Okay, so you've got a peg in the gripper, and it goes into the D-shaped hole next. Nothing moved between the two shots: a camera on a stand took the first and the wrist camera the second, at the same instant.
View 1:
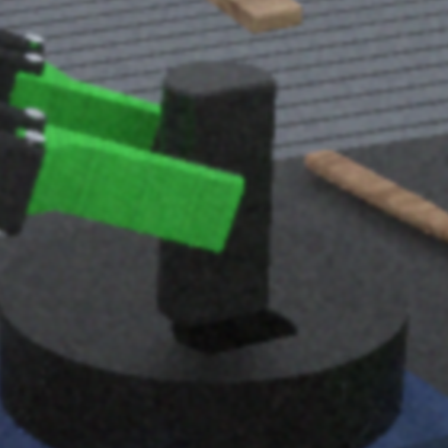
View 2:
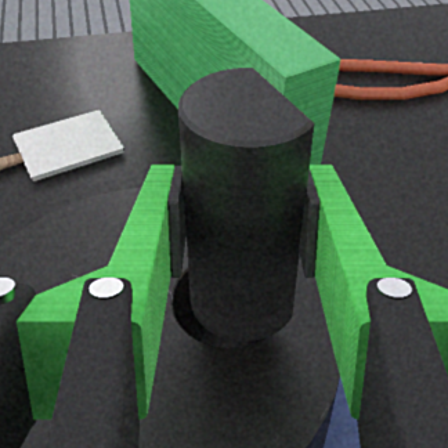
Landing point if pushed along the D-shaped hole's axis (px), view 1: (211, 335)
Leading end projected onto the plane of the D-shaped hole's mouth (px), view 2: (242, 315)
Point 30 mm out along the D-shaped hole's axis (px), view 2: (229, 218)
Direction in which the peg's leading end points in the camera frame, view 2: [0.00, 0.77, 0.63]
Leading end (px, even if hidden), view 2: (243, 297)
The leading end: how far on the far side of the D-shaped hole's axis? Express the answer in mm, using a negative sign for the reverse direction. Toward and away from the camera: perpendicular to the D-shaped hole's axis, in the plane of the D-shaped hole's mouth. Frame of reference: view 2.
-5.7
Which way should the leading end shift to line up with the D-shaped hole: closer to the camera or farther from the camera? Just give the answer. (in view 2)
Farther
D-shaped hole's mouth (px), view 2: (229, 297)
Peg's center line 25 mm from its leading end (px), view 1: (214, 214)
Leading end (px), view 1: (212, 308)
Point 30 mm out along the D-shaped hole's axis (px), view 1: (237, 217)
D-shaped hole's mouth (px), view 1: (233, 329)
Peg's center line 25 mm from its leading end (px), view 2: (245, 229)
